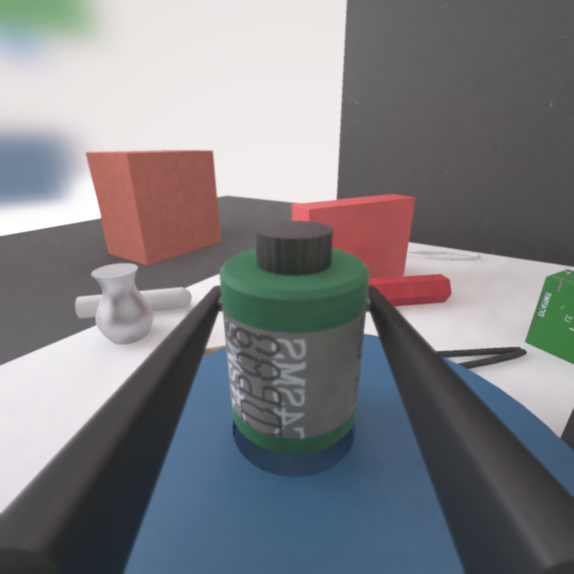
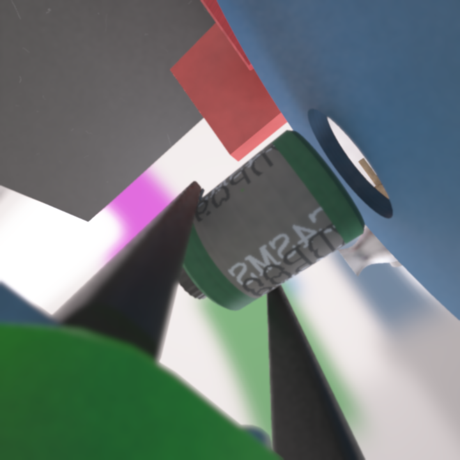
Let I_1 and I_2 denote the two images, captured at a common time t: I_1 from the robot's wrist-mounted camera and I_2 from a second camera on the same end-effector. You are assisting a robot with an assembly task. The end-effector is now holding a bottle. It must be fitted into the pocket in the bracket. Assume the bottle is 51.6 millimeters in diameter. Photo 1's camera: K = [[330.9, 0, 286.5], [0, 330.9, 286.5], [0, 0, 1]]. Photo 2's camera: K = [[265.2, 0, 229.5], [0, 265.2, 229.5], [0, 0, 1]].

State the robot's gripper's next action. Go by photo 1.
It's lined up and straight, so slide it straight in.
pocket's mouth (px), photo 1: (293, 421)
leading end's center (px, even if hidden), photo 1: (293, 405)
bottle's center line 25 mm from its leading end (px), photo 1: (293, 356)
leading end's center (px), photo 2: (327, 178)
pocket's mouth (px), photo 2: (346, 164)
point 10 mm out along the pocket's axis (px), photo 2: (325, 180)
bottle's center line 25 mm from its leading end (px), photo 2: (276, 214)
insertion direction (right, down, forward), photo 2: [0.78, -0.57, -0.27]
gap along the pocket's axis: 9.0 mm
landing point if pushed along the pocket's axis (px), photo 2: (347, 164)
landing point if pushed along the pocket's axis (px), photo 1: (293, 421)
